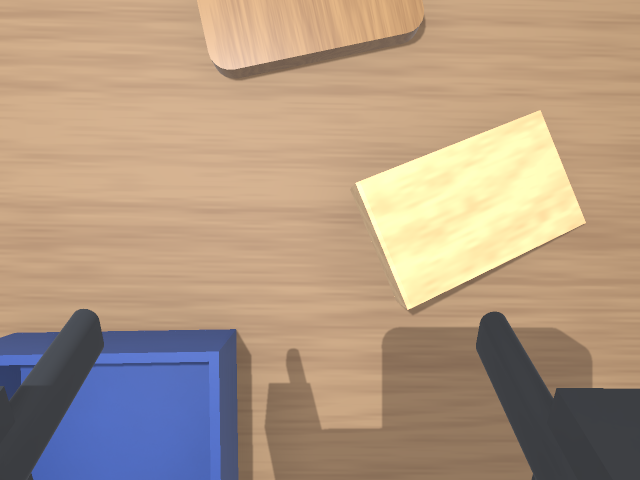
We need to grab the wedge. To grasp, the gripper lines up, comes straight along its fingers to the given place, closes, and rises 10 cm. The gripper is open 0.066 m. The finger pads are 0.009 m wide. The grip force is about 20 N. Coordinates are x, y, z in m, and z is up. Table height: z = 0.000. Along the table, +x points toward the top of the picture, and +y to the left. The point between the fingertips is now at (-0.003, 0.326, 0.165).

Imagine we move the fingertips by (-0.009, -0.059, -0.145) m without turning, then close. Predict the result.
It slips out as the fingers close.
